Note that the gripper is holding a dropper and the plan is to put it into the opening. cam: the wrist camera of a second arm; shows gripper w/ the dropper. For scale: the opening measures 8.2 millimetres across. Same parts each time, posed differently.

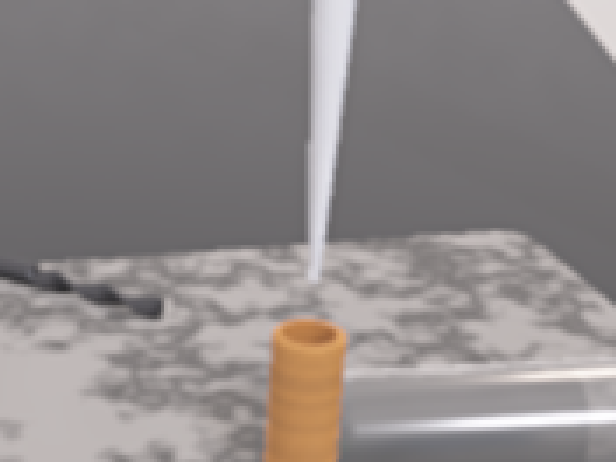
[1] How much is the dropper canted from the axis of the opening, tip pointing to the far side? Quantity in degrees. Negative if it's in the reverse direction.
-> 0

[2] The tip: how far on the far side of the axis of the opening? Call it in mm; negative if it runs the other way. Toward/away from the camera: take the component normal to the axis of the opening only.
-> 0.0

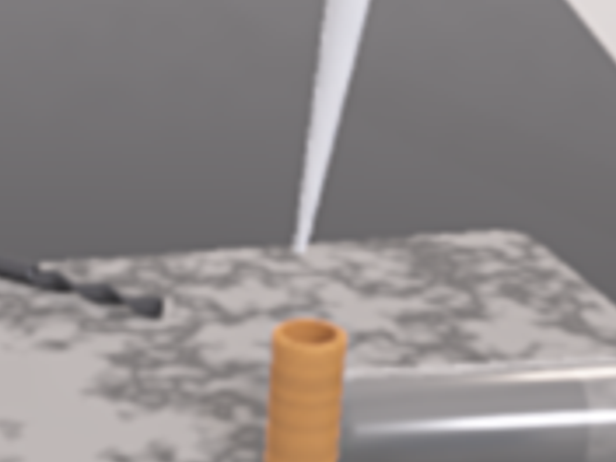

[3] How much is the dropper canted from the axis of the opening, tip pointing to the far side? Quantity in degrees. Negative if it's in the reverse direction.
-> 4

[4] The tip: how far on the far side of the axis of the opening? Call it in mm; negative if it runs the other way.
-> 0.7

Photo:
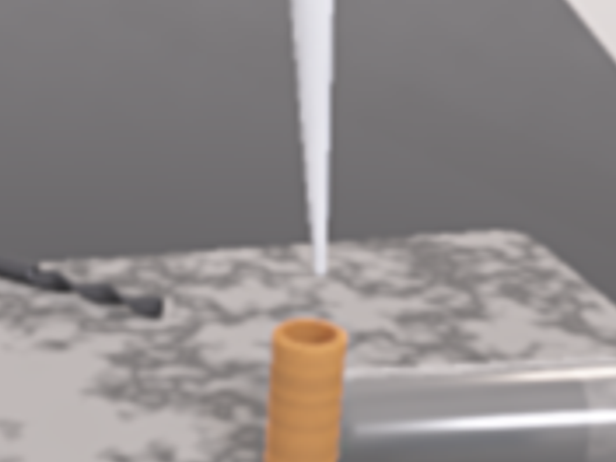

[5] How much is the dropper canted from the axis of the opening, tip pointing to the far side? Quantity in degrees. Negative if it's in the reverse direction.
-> -8

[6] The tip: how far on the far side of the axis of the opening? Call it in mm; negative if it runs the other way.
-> 1.4

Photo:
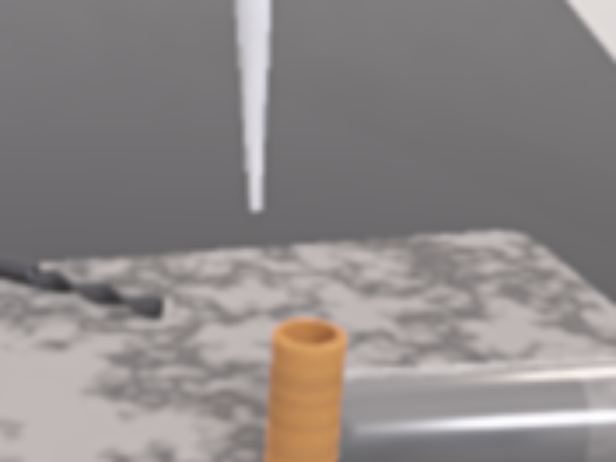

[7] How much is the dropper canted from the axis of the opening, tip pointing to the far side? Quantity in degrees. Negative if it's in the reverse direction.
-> 3

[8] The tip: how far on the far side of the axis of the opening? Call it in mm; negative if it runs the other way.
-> 6.7

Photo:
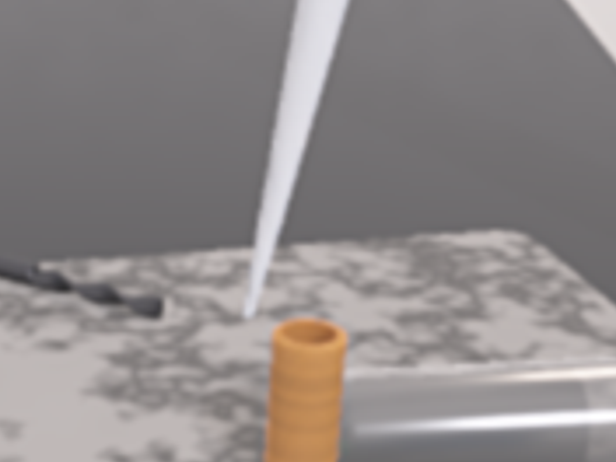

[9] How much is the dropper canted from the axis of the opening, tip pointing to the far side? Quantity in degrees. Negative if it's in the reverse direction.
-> -3

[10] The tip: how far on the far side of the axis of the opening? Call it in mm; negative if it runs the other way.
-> -9.3

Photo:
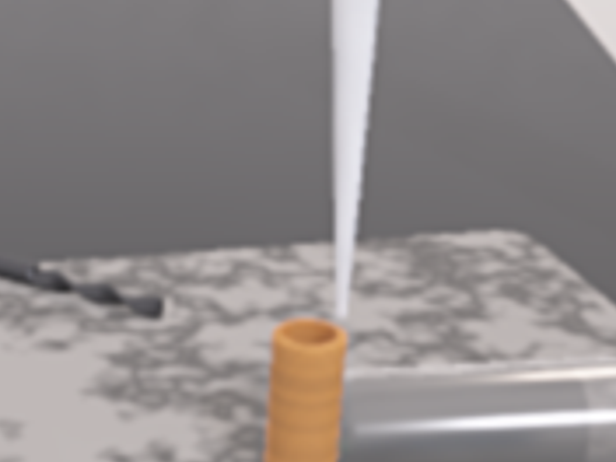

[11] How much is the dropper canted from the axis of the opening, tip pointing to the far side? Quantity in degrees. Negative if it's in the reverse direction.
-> -9

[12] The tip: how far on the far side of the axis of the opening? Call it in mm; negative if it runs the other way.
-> 6.3

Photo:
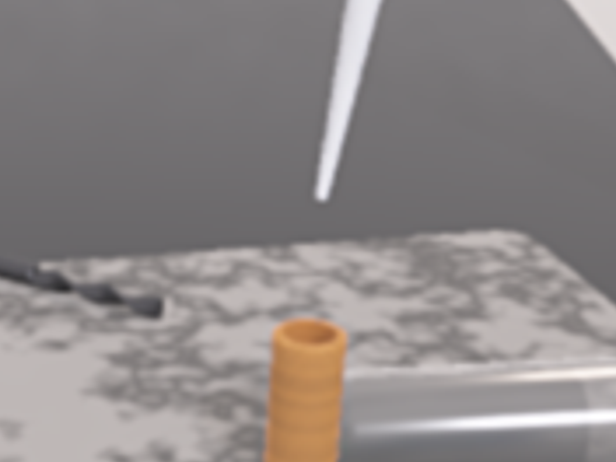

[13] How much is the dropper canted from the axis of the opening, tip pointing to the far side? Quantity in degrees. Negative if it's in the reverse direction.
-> -26

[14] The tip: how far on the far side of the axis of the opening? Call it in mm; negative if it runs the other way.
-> -0.3

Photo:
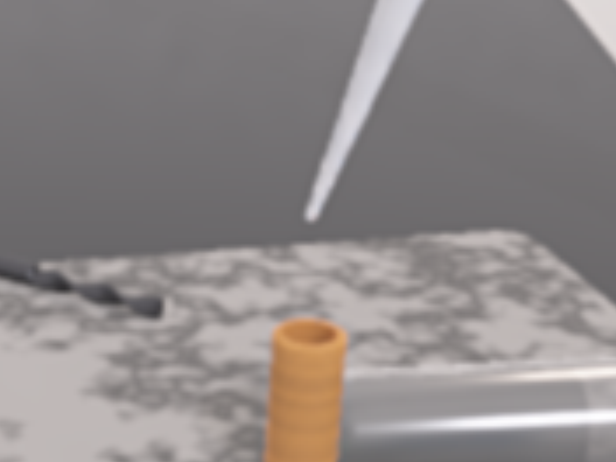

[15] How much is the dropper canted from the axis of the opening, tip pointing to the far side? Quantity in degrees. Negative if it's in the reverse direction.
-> 12

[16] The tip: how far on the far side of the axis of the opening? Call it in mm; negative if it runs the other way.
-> 3.5
